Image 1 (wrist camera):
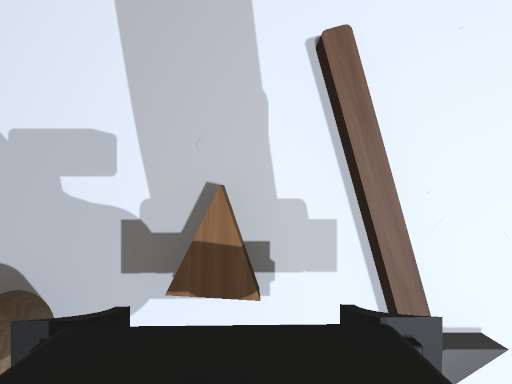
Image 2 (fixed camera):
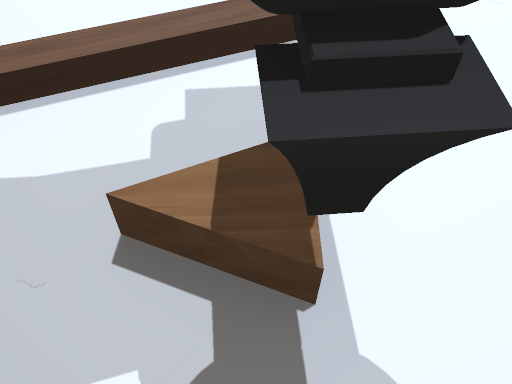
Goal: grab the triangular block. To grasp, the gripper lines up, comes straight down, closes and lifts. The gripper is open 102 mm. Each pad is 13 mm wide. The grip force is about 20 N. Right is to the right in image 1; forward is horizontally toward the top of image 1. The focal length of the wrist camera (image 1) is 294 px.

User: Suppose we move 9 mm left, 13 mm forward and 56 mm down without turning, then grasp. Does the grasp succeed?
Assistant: Yes.
